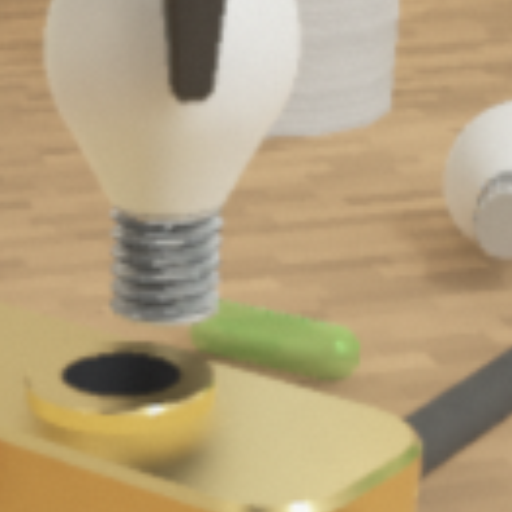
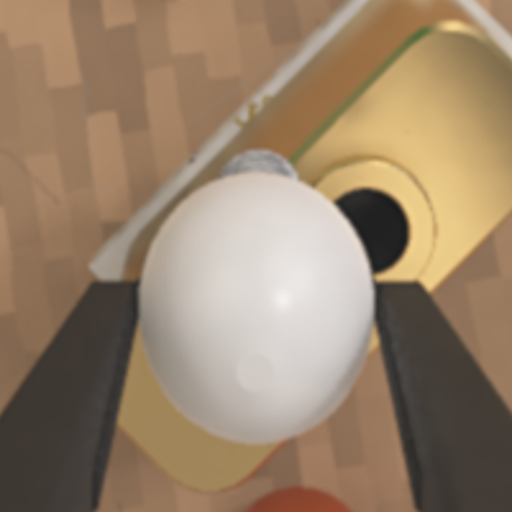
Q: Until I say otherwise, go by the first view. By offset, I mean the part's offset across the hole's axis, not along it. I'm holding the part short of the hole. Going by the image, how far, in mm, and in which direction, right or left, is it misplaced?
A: 6 mm, right

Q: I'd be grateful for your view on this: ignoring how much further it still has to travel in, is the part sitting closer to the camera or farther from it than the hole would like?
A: farther

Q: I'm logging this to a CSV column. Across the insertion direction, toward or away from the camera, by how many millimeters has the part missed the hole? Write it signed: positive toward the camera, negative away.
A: -22

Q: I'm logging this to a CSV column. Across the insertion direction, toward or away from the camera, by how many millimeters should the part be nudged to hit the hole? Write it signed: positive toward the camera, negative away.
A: 22
